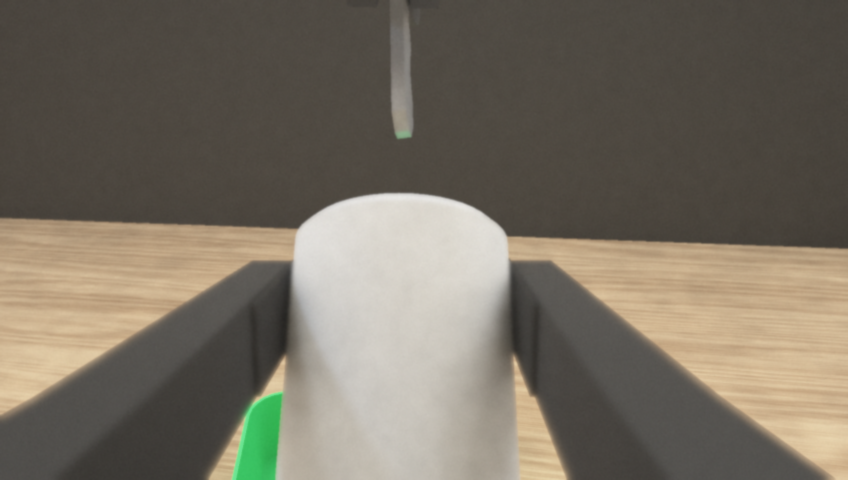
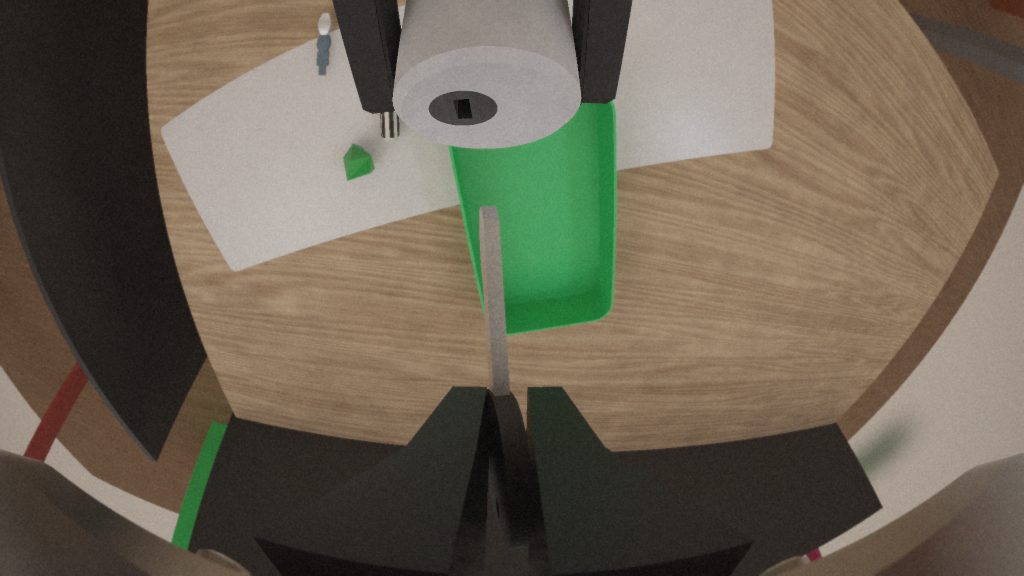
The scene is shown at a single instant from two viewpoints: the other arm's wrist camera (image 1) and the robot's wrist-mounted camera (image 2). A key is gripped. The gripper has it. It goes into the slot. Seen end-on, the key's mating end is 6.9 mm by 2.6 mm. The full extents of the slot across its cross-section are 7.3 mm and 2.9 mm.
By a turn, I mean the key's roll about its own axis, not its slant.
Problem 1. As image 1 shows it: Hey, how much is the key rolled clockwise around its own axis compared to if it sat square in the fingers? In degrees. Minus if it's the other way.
-11
